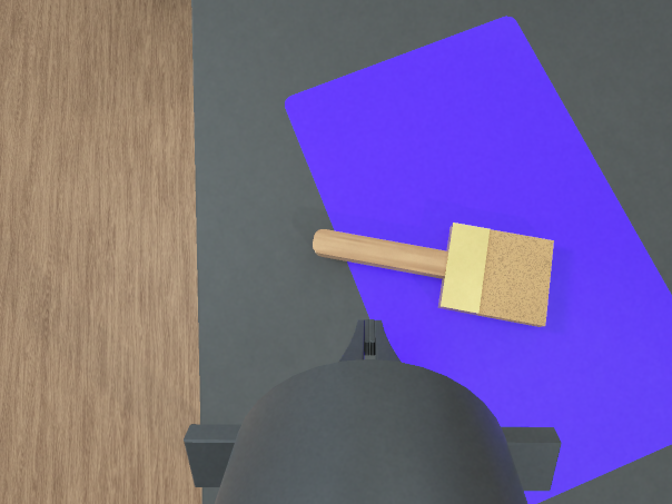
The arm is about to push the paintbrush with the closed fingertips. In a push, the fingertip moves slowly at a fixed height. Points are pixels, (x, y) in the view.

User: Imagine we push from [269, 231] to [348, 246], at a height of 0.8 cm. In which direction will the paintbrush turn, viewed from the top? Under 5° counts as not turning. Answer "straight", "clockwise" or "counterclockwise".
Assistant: straight
